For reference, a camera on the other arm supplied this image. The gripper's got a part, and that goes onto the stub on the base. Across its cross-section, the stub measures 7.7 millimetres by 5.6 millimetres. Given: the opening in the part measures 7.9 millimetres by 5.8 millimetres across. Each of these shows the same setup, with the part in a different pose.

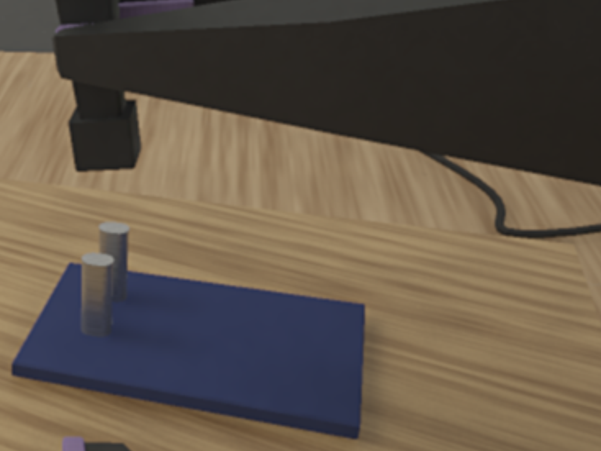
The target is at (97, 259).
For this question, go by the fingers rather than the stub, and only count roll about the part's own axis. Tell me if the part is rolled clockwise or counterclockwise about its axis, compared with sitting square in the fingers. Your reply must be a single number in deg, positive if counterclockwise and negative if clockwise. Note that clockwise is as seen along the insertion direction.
7
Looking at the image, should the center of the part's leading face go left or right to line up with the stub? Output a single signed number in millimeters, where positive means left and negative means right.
2.1
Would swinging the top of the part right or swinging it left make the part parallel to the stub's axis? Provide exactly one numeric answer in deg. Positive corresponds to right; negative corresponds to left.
8
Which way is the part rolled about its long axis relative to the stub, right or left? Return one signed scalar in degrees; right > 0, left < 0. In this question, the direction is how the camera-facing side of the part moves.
4

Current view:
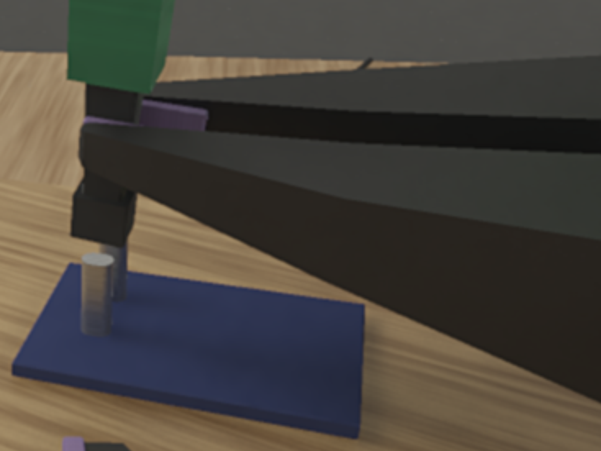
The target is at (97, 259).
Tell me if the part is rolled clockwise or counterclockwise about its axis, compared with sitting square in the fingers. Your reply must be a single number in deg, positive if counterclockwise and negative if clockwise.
-1
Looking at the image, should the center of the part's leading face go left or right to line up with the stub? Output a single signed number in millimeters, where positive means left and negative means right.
0.9
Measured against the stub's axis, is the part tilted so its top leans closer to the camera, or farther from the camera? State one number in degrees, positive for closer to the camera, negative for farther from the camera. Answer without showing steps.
7
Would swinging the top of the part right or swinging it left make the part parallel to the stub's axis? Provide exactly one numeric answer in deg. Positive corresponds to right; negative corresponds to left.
-3
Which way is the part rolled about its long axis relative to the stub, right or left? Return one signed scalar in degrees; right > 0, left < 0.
-1

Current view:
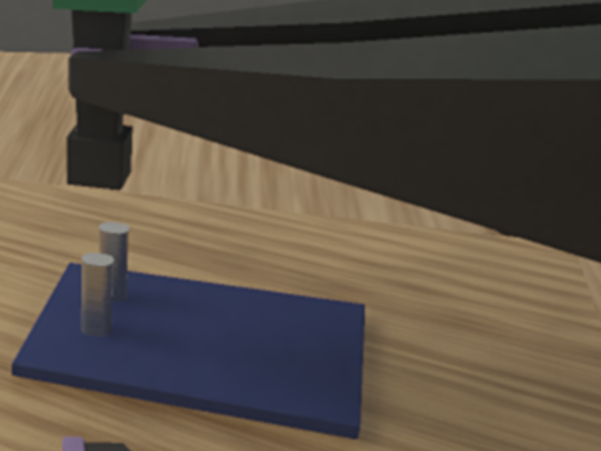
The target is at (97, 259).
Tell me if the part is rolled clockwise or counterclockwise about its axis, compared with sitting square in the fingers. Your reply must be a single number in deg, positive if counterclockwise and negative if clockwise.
0
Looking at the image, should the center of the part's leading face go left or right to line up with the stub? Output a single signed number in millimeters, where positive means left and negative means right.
0.0
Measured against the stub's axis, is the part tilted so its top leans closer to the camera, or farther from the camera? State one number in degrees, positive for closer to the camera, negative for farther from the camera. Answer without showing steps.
0
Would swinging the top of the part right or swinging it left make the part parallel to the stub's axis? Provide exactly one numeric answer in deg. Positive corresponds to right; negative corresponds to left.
0
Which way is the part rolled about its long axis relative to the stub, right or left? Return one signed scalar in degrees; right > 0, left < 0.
0
